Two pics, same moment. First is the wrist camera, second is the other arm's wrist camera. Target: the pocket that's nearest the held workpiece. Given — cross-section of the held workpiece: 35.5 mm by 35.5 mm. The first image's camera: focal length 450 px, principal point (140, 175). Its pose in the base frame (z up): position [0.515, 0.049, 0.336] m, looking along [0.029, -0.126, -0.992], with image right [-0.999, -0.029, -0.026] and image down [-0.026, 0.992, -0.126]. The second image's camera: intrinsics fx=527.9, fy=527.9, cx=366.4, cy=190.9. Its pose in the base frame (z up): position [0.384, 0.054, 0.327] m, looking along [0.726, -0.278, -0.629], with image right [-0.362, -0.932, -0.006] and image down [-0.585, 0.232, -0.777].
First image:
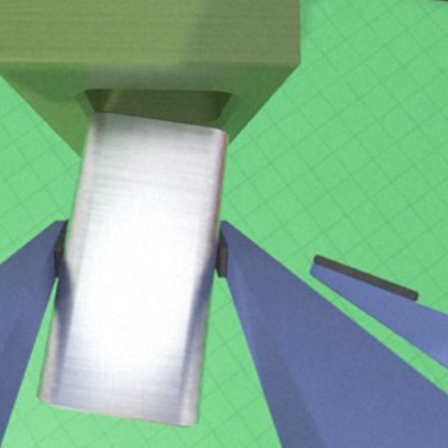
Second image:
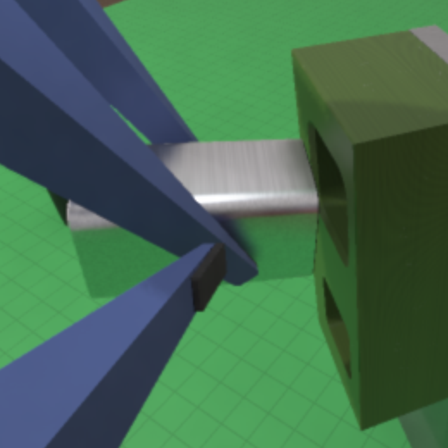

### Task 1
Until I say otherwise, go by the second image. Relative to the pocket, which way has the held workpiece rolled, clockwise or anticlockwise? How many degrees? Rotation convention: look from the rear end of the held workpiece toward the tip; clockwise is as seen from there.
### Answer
clockwise, 2°

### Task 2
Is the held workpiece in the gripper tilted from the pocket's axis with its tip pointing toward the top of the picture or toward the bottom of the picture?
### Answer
down

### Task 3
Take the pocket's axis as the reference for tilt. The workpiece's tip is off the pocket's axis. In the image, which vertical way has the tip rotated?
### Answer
Down

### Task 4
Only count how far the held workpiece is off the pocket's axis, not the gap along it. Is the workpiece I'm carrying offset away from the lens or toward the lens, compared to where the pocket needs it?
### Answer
It's offset away from the lens.

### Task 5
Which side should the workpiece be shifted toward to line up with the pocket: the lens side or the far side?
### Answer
the lens side
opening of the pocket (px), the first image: (157, 113)
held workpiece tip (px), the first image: (156, 141)
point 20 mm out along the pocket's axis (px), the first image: (155, 186)
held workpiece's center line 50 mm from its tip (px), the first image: (128, 330)
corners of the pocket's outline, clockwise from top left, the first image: (79, 90), (237, 93), (215, 129), (98, 127)
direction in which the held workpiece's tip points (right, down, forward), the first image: [0.15, -0.96, 0.25]
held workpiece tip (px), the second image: (307, 206)
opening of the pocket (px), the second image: (327, 193)
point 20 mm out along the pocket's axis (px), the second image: (267, 207)
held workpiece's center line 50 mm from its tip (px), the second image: (144, 218)
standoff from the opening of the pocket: 7.2 mm
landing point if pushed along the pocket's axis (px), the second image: (328, 201)
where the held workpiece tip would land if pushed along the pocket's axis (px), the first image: (157, 116)

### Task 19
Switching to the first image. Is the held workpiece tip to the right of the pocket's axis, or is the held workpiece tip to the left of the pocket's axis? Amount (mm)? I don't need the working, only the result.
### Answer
left, 0.1 mm
